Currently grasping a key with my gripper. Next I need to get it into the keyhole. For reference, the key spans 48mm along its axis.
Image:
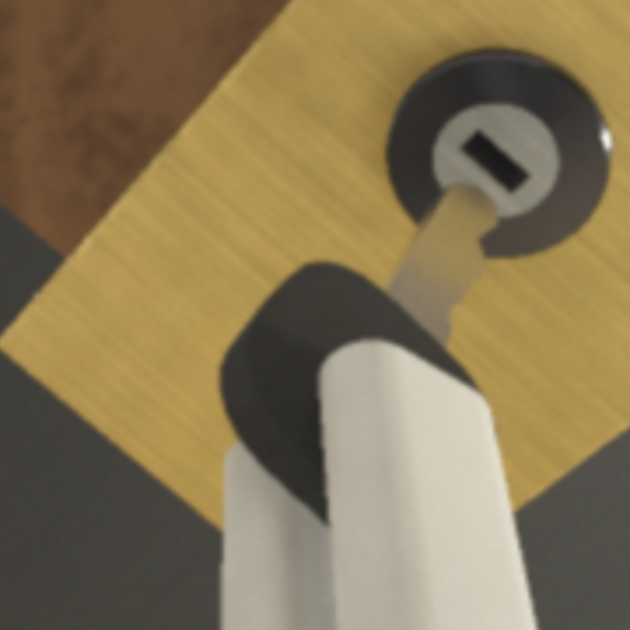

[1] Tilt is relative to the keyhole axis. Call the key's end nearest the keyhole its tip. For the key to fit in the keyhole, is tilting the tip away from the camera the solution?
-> Yes
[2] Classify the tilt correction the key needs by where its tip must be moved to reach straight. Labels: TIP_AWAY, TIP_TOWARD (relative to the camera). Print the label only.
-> TIP_AWAY
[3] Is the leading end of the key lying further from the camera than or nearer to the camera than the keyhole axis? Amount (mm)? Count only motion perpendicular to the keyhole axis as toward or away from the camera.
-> 0 mm
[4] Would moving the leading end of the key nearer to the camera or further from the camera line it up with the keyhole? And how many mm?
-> 0 mm
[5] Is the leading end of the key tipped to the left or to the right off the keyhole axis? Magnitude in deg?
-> 8° right
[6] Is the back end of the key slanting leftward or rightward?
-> It slants leftward.
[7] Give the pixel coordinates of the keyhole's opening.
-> (495, 161)
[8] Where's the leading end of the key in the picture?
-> (479, 202)
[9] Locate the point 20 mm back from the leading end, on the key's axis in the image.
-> (424, 298)
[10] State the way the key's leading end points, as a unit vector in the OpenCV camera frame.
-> [0.39, -0.44, 0.81]
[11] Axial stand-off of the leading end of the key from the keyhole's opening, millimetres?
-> 12 mm
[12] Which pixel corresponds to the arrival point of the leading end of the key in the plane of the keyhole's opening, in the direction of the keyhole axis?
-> (489, 157)
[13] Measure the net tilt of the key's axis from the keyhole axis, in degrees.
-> 8
